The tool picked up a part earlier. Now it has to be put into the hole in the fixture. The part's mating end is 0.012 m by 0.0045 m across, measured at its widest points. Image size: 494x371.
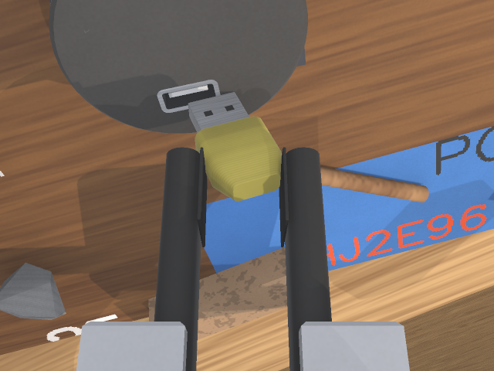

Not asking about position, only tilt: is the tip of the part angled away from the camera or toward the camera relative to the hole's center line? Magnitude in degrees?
Away, 1 degree
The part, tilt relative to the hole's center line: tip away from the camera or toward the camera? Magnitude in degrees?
Away, 1 degree
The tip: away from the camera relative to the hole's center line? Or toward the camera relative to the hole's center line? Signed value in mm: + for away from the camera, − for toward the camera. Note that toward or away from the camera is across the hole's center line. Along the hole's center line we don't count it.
2.0
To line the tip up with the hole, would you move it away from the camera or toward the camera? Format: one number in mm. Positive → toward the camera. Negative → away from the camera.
2.0
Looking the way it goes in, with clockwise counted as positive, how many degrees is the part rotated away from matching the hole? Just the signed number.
+8
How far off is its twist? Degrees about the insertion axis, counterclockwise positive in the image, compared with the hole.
-8
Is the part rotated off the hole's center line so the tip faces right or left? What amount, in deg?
Left, 13 degrees
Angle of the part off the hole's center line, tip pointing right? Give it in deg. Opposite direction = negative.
-13
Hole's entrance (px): (189, 96)
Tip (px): (211, 104)
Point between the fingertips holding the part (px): (243, 165)
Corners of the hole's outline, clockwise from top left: (161, 93), (212, 83), (216, 99), (166, 109)
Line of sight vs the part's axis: 42 degrees
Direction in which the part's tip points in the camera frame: [-0.35, -0.68, 0.64]
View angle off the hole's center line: 40 degrees
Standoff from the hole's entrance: 1.5 mm
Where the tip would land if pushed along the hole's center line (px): (211, 100)
